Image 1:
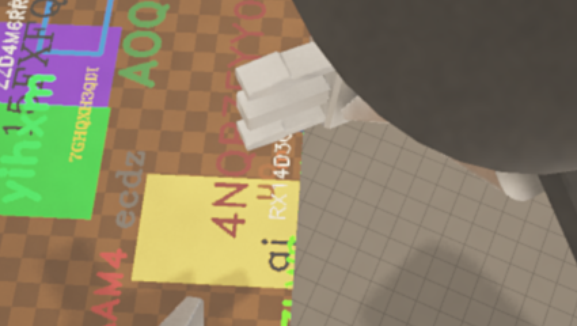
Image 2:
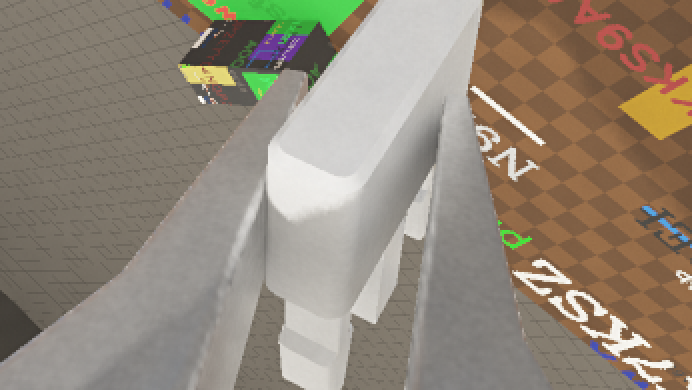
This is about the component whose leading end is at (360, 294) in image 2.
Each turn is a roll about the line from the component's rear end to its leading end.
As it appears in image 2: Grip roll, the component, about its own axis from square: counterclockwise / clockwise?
clockwise

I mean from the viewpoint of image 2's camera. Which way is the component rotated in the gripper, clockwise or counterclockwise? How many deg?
clockwise, 17.4 deg

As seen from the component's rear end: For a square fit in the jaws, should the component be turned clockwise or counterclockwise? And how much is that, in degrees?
counterclockwise, 17.4 deg

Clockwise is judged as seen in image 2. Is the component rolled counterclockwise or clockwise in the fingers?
clockwise
